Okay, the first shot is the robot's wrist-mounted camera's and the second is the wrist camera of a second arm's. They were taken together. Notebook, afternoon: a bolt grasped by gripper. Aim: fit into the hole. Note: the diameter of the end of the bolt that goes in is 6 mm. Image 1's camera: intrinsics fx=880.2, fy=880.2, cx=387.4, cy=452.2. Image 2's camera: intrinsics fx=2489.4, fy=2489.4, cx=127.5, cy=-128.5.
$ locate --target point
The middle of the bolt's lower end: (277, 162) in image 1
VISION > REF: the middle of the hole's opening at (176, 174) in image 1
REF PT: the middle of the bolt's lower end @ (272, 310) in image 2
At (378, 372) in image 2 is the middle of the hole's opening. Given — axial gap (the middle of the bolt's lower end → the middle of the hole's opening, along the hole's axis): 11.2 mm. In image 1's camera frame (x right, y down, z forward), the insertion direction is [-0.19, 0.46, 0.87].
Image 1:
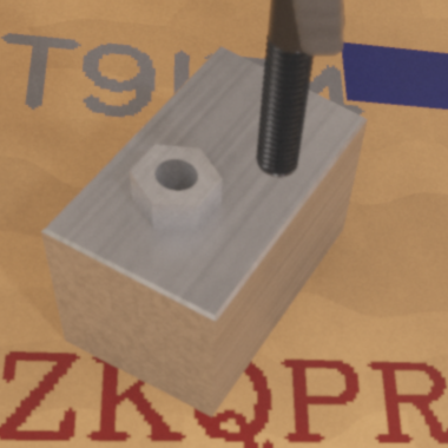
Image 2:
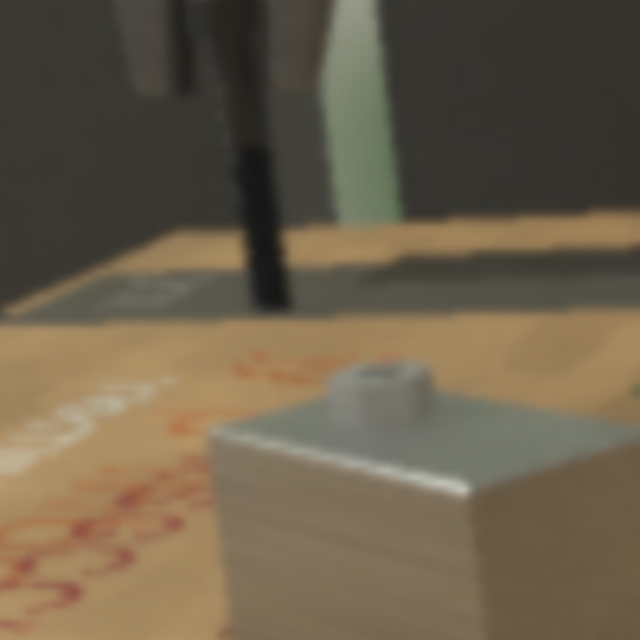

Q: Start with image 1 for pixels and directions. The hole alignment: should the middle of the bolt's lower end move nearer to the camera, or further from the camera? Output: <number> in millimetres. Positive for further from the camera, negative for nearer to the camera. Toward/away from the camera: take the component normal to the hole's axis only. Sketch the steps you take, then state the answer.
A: Image 1: lower end at (277, 162), hole at (176, 174)
Image 2: lower end at (272, 310), hole at (378, 372)
Let g be the gap along the axis, d the offset away from image 1's camera, and s the offset to the right in image 1
s ≈ 14.3 mm
In image 1 it looks 2.3 mm out along the axis: 0.7 g + 0.71 d - 0.05 s = 2.3
In image 2 it looks 8.8 mm out along the axis: 0.98 g - 0.09 d - 0.19 s = 8.8
Solving: g = 11.1 mm, d = -6.7 mm
Answer: 6.7
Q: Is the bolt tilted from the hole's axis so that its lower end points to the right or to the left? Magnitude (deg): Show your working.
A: Lower end at (277, 162)
20 mm back along its center line: (291, 41)
If it were straight, that would be at (290, 39)
The difference has a component of 0.3 px to the right
At about 8.34 px/mm, that's 0.3 / 8.34 = 0.0 mm
Its rear end leans asin(0.0 / 20) = 0° that way
Answer: 0 degrees
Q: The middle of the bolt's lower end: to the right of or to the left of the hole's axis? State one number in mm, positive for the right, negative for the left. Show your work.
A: Lower end at (277, 162), hole at (176, 174)
Gap along the axis ≈ 11.2 mm
Pushed straight in, it lands at (270, 217)
Its miss has a component of 96.2 px to the right
Scale that way ≈ 6.71 px/mm
Offset = 96.2 / 6.71 = 14.3 mm
Answer: 14.3
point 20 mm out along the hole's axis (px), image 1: (174, 64)
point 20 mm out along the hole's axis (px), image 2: (359, 217)
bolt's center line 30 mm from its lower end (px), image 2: (239, 70)
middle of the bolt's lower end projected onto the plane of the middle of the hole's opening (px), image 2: (283, 400)
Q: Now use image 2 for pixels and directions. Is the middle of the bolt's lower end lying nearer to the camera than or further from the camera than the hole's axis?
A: nearer
